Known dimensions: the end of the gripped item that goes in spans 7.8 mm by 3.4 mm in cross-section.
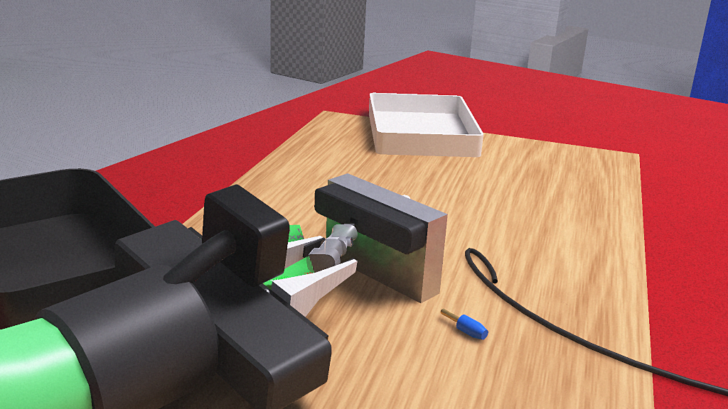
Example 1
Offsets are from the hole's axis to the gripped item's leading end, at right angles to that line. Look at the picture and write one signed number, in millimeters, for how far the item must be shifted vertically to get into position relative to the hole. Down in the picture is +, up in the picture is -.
-2.1 mm
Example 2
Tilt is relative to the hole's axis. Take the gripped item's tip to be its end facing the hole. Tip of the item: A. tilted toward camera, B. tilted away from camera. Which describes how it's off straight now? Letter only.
B
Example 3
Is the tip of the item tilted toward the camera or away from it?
away
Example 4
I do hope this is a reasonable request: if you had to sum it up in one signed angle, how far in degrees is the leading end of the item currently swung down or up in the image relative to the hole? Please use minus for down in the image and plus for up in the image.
+16°
